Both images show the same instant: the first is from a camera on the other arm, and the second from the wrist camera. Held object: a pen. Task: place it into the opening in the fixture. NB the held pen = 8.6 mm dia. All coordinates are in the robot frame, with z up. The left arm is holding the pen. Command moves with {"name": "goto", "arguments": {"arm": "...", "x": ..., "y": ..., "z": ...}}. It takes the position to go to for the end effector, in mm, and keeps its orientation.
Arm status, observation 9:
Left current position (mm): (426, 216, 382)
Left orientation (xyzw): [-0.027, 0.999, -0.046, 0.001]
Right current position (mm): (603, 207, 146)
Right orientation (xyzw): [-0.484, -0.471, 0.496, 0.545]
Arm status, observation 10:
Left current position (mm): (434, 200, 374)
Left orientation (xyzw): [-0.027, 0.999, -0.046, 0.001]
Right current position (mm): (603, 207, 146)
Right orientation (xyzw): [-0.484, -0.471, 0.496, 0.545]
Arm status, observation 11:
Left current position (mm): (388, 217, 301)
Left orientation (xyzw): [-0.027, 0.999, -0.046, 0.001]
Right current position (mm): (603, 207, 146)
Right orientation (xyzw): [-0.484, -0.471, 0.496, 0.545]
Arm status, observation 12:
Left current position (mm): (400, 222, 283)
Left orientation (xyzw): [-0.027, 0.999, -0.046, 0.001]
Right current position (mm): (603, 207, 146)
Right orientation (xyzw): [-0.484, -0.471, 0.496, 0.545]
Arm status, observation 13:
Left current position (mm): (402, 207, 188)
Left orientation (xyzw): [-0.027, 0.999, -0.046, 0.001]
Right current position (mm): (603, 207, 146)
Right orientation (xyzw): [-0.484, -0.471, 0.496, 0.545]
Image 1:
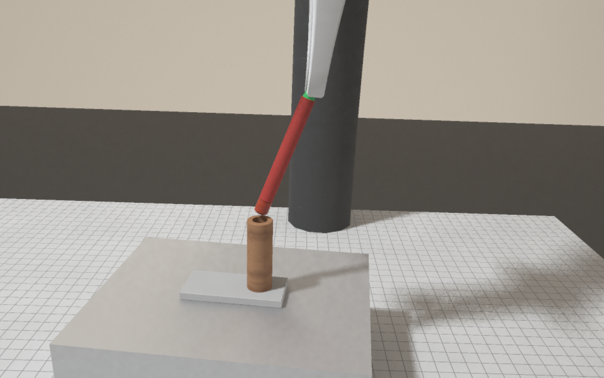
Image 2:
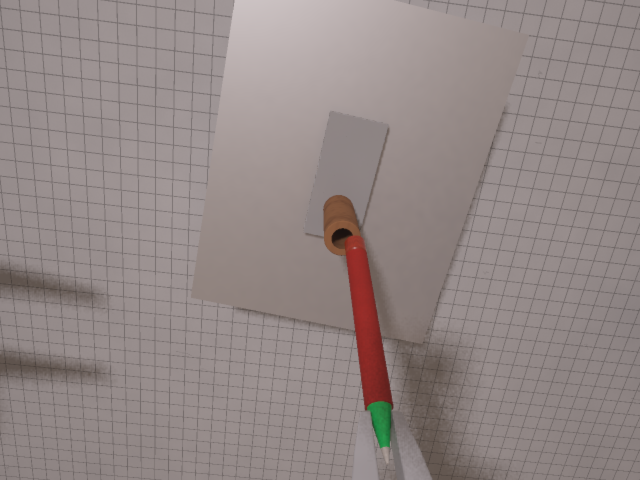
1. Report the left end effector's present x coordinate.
402

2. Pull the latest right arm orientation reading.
[-0.484, -0.471, 0.496, 0.545]
